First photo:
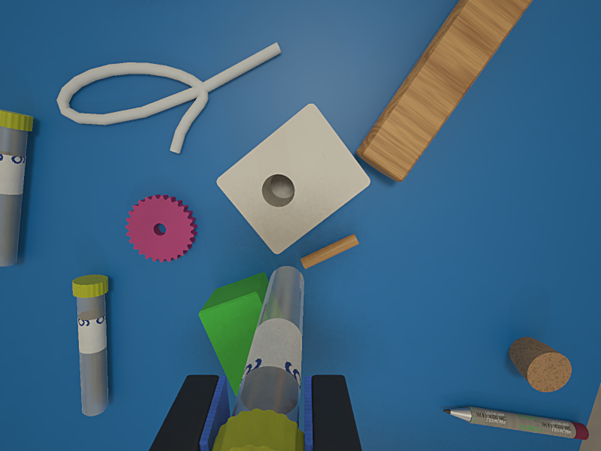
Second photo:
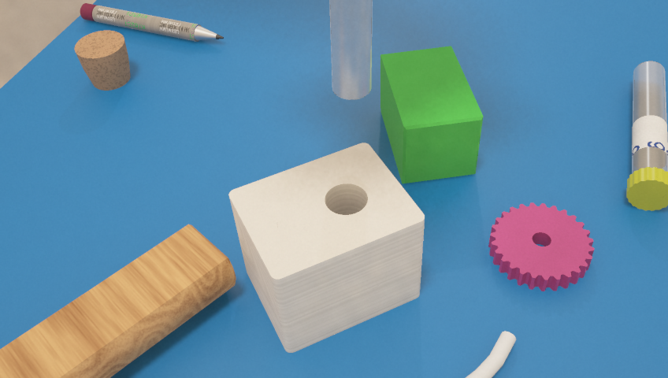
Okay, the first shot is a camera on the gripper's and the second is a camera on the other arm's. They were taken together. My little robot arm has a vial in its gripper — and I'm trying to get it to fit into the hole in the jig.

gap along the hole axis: 23 mm
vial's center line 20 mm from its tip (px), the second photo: [351, 49]
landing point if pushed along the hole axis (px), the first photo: [289, 266]
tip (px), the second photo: [351, 89]

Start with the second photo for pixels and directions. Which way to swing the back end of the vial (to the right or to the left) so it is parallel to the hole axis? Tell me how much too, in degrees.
1 degree left

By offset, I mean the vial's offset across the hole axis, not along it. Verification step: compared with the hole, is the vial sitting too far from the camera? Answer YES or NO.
YES

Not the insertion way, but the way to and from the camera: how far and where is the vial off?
43 mm too far from the camera
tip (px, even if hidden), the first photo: [287, 281]
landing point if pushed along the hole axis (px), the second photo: [353, 130]
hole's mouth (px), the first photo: [278, 190]

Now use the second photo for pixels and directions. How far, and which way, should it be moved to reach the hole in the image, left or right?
5 mm left

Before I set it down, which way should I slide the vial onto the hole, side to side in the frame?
Left
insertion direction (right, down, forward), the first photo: [0.00, -0.18, 0.98]

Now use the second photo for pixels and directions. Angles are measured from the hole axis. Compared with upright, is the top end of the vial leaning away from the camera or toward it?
away

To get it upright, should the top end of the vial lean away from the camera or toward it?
toward
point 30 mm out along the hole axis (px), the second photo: [343, 145]
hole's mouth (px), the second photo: [346, 199]
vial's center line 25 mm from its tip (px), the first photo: [283, 305]
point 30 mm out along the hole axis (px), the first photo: [273, 196]
